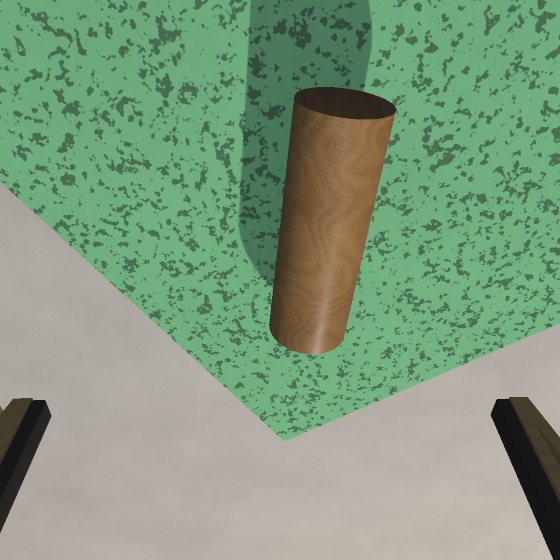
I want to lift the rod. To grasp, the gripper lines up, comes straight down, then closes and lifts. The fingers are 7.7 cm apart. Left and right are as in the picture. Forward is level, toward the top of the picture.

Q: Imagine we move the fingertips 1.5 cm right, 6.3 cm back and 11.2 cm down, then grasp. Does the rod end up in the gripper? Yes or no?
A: Yes

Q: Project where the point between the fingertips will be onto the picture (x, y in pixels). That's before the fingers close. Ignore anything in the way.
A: (308, 296)

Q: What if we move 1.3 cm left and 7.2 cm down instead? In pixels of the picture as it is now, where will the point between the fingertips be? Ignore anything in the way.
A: (226, 209)

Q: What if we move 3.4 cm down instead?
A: (272, 288)

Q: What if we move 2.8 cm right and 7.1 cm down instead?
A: (371, 210)

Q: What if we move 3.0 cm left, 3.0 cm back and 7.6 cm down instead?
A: (184, 284)

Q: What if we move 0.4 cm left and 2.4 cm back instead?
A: (255, 485)

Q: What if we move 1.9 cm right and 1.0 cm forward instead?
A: (387, 364)
